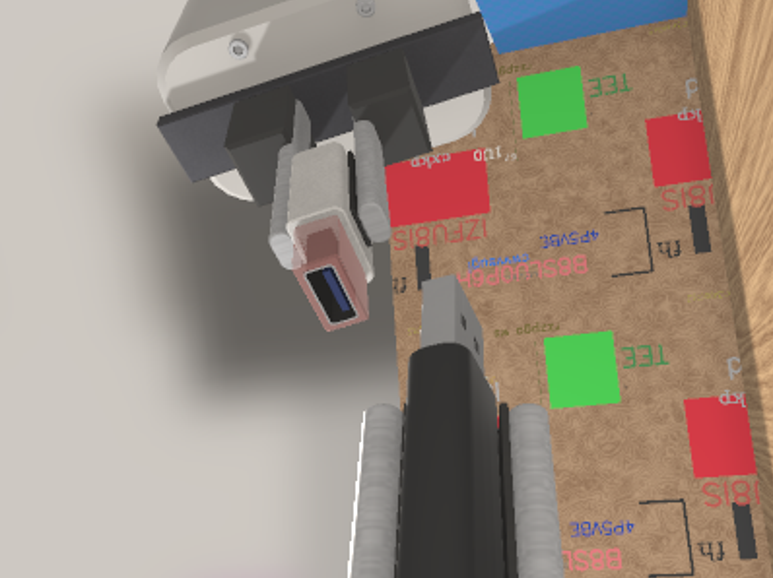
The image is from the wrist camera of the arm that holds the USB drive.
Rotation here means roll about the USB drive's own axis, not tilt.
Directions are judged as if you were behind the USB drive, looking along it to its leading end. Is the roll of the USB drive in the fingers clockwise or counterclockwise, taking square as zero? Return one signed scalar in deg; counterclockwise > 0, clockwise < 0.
19
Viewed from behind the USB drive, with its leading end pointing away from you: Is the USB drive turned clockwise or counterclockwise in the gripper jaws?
counterclockwise
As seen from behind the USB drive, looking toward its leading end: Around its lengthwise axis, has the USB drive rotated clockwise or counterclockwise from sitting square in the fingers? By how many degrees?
counterclockwise, 19°
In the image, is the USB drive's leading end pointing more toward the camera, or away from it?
away
